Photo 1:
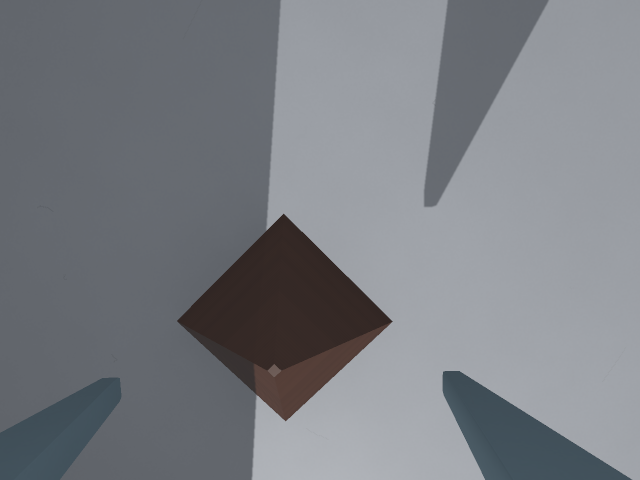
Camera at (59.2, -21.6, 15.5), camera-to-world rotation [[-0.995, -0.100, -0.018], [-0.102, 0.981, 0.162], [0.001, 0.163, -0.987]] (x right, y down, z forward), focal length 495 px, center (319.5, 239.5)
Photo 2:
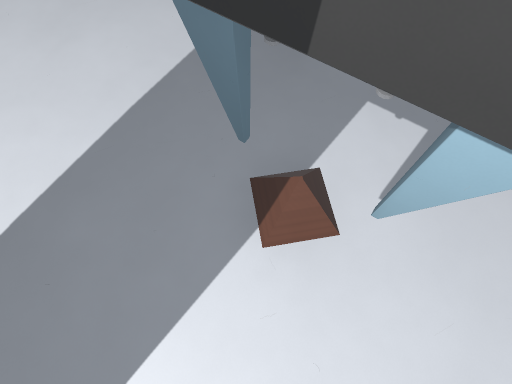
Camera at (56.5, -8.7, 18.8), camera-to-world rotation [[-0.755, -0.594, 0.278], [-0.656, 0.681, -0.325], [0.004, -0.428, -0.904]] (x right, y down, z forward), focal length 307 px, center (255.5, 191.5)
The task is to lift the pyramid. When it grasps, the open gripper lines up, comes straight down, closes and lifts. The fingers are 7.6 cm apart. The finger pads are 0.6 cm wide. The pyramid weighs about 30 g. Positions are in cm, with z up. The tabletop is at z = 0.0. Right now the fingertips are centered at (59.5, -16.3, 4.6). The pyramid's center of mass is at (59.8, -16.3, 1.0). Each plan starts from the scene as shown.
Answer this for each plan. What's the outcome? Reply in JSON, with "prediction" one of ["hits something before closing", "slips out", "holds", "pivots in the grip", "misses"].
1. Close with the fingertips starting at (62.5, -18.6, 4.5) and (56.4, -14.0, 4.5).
{"prediction": "misses"}
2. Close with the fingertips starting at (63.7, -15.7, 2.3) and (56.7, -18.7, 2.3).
{"prediction": "slips out"}
